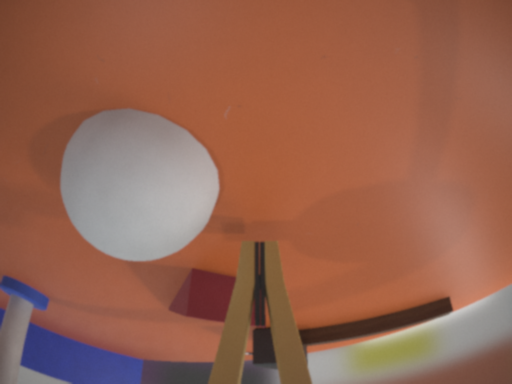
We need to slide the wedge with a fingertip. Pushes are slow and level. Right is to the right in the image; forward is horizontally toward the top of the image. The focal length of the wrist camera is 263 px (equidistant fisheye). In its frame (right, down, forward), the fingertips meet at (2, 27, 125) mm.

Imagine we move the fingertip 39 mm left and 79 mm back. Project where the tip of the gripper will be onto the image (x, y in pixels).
(205, 298)

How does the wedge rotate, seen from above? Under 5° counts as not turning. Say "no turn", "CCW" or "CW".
CCW
